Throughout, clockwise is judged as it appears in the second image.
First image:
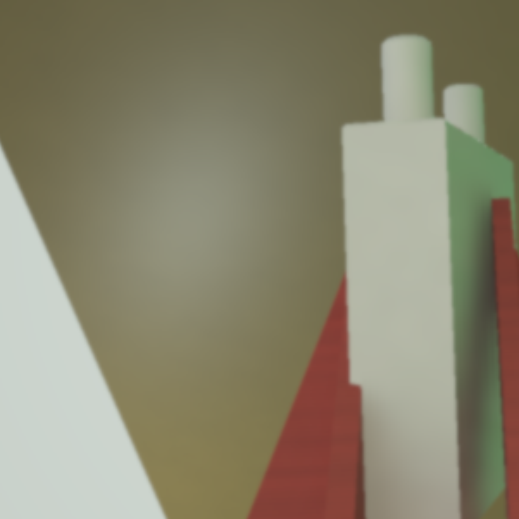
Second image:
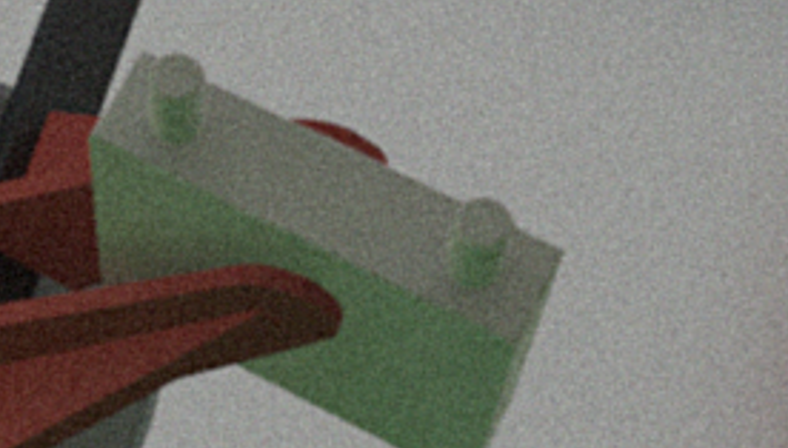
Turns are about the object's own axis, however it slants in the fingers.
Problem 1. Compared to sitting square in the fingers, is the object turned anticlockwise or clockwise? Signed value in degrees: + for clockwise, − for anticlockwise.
11
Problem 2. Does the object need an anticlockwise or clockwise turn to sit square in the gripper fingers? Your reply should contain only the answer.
anticlockwise
